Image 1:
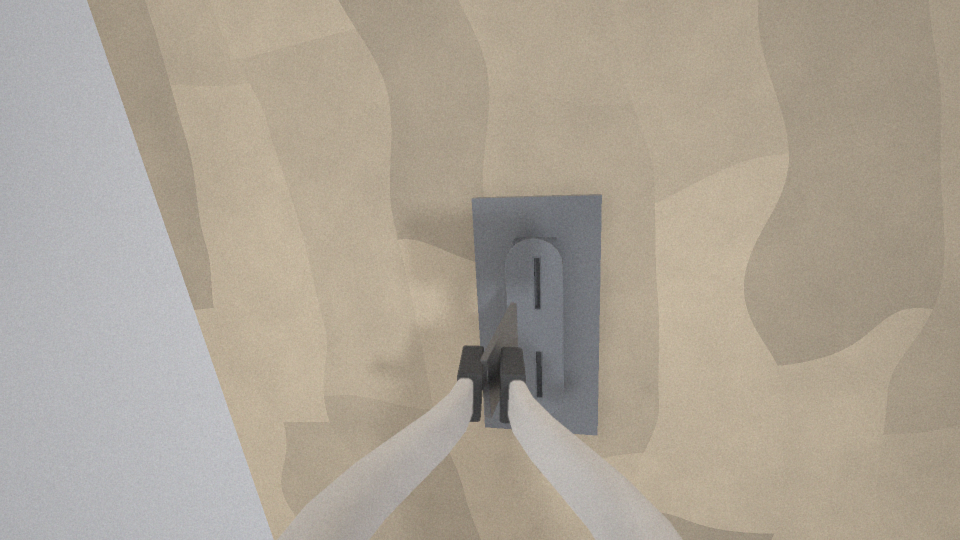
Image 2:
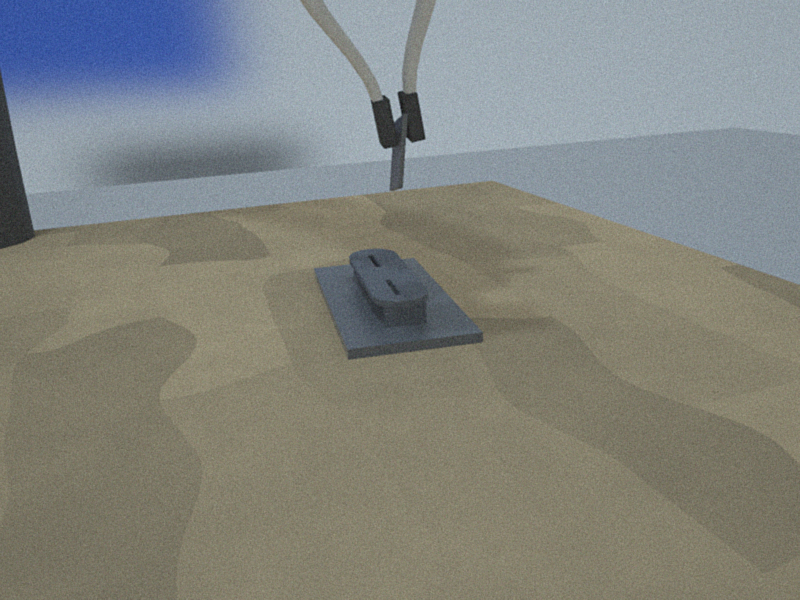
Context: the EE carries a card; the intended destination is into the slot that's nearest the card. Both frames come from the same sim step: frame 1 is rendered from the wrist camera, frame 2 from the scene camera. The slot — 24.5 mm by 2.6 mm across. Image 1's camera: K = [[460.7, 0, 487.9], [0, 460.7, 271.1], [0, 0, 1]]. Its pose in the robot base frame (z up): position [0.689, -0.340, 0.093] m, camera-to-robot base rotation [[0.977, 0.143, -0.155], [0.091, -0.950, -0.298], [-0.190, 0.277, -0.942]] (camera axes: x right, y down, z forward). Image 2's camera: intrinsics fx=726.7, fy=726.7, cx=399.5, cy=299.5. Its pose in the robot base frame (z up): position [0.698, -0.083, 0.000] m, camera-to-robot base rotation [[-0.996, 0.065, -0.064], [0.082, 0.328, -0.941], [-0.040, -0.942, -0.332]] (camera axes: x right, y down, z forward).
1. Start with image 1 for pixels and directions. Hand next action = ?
Swing the card's rear end 5° right and 15° towards the camera, pivoting on its leading end. Twist it 3° counterclockwise, as seen from its rear end. Shift the card 2.9 mm right and 4.4 mm towards the camera. Then slide it straight in.
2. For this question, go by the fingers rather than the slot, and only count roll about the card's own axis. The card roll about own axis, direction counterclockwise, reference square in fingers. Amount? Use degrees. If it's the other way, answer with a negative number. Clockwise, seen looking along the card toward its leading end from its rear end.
+5
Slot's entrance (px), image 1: (537,284)
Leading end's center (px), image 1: (514,329)
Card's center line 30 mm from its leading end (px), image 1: (487,385)
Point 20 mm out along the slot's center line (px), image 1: (532,299)
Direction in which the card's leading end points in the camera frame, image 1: [0.33, -0.48, 0.81]
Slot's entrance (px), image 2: (392,286)
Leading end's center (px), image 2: (395,189)
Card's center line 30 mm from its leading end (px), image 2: (400,122)
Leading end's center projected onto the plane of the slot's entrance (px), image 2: (399,283)
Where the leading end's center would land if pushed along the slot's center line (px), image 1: (528,291)
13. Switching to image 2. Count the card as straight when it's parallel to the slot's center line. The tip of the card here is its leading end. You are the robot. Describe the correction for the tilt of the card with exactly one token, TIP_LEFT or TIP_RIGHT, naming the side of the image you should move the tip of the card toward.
TIP_RIGHT
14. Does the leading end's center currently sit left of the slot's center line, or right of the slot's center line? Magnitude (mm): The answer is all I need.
Right, 3.4 mm
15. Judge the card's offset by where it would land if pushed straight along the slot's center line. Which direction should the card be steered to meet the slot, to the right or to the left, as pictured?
It should be steered to the left.
